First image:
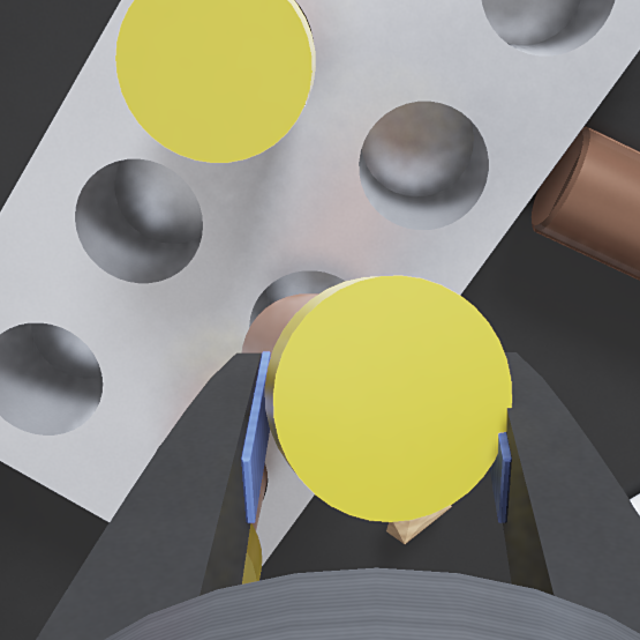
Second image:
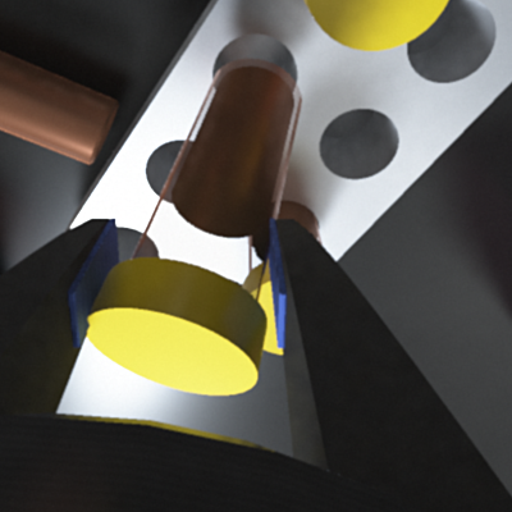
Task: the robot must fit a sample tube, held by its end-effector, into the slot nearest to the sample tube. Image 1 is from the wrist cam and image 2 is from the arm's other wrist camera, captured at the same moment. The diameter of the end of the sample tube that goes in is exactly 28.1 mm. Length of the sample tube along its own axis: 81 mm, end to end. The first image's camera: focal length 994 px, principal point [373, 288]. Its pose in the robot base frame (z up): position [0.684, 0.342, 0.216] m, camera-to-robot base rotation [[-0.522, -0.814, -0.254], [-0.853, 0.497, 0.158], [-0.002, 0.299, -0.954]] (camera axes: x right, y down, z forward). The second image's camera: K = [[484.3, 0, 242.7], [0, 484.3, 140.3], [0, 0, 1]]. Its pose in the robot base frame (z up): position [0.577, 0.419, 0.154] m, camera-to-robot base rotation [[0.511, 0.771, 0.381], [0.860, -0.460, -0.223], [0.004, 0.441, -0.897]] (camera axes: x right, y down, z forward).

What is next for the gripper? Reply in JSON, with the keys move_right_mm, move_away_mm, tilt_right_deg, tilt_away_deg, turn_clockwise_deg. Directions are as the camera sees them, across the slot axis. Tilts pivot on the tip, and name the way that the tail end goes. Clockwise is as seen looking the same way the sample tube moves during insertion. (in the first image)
{"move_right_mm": 0.0, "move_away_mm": 0.0, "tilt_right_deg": -9, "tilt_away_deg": 20, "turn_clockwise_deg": 0}
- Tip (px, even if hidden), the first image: [305, 358]
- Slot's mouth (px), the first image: [311, 330]
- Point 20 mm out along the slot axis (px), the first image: [305, 361]
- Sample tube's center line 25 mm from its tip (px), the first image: [325, 367]
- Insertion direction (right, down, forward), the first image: [0.00, -0.30, 0.95]
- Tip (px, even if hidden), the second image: [256, 95]
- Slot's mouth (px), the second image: [254, 76]
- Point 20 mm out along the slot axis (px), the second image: [256, 97]
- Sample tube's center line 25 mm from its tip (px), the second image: [237, 152]
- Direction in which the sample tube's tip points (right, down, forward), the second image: [0.22, -0.67, 0.71]
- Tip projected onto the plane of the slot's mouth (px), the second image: [254, 76]
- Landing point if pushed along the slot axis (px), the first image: [311, 330]
